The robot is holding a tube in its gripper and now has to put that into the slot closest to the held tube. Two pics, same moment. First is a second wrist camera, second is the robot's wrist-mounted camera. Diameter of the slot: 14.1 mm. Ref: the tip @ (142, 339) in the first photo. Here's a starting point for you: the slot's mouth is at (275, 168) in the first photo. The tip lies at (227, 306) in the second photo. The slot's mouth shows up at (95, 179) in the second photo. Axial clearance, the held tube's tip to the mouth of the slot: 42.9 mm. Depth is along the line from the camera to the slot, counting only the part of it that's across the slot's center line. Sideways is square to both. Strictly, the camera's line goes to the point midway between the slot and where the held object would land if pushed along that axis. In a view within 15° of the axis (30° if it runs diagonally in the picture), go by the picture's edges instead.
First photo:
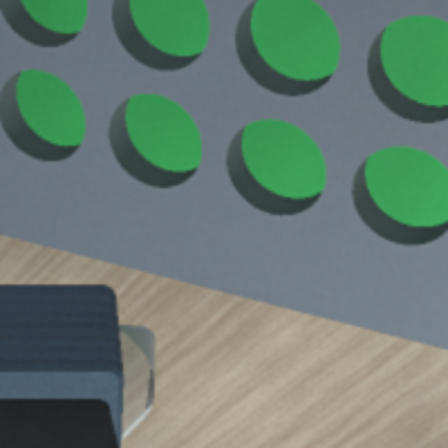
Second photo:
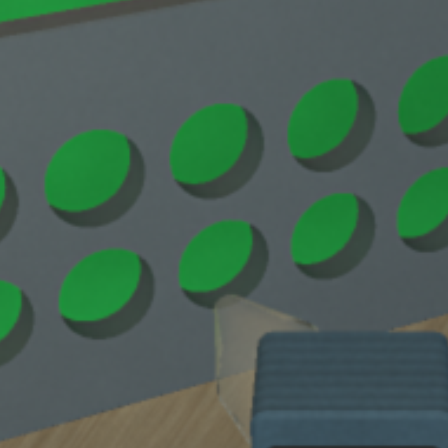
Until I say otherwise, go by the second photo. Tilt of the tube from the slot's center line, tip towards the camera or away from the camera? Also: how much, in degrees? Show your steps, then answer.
If it were straight, the tube would be seen about 37° from end-on
It's seen about 44° from end-on
Its tail end leans 44 - 37 = 7° away from the camera, so its tip points towards the camera
So: 7 degrees towards

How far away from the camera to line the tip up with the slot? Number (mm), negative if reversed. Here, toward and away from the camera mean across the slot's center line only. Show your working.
The second photo: tip at (227, 306), slot at (95, 179)
The first photo: tip at (142, 339), slot at (275, 168)
Let g be the gap along the axis, d the offset away from the second photo's camera, and s the offset to the right in the second photo
s ≈ 1.5 mm
In the second photo it looks 20.1 mm out along the axis: 0.51 g + 0.86 d - 0.01 s = 20.1
In the first photo it looks 24.6 mm out along the axis: 0.53 g - 0.37 d + 0.76 s = 24.6
Solving: g = 42.9 mm, d = -2.0 mm
So: 2.0

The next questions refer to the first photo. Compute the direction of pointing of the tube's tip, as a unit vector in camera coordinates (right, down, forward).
[0.46, -0.35, 0.81]

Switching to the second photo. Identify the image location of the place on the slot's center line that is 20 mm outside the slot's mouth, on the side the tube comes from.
(151, 242)

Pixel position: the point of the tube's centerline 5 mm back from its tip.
(246, 332)

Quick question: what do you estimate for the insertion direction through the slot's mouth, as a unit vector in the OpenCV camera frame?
[-0.47, -0.48, 0.74]

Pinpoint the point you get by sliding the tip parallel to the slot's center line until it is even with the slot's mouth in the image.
(94, 161)

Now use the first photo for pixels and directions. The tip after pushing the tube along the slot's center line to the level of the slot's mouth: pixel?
(273, 185)

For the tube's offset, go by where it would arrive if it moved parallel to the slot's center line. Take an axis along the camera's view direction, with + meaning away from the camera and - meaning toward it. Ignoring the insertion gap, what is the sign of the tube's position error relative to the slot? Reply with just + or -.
+
